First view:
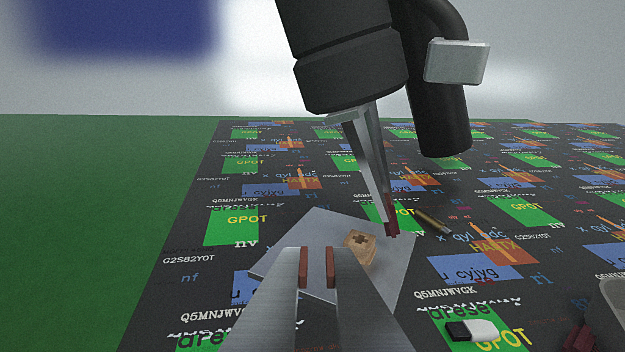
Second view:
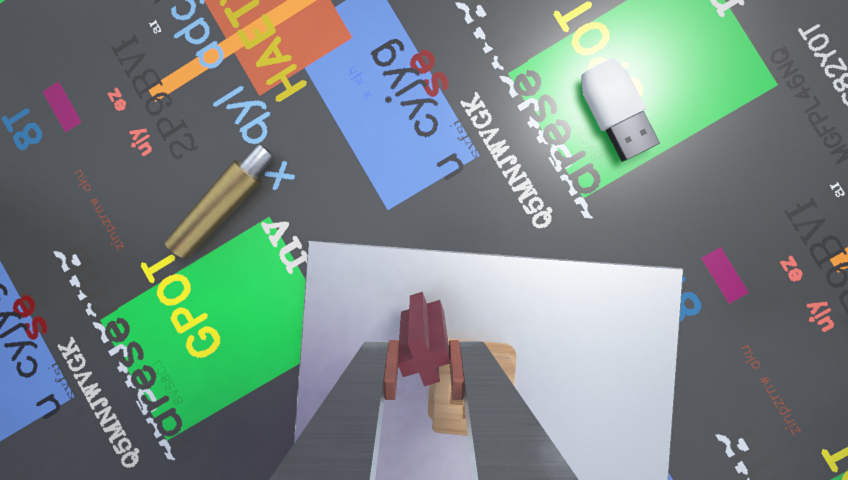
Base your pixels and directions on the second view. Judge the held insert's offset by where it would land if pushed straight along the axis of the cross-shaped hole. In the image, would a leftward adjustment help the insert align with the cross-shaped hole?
No
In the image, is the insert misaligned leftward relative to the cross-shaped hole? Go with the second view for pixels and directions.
Yes
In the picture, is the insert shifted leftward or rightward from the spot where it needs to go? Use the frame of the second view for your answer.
It's shifted leftward.
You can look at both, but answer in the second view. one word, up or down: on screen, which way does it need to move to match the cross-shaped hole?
down
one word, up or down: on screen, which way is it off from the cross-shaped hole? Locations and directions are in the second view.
up
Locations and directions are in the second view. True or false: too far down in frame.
False
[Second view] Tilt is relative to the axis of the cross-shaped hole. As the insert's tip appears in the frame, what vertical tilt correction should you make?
Tip tilted down
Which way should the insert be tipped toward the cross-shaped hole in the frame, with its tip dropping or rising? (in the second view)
dropping
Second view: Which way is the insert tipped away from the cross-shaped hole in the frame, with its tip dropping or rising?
rising
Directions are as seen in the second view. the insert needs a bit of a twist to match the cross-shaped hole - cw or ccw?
cw
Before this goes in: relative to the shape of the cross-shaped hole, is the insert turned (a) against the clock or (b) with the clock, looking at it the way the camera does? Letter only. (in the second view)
a
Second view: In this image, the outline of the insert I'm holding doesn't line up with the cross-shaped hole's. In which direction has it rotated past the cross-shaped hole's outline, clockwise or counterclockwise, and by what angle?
Counterclockwise, 22°.
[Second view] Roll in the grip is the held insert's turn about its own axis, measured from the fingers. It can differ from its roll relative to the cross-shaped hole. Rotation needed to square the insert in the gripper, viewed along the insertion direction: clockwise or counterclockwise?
Clockwise
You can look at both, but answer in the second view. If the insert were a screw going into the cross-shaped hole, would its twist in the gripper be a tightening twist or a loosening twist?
It would be a loosening twist of 18 degrees.
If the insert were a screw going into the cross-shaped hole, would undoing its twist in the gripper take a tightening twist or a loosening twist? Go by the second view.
It would take a tightening twist of 18 degrees.
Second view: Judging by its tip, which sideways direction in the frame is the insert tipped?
Left
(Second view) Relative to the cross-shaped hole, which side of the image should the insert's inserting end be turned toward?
Right
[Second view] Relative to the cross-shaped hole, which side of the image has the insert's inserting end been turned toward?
Left
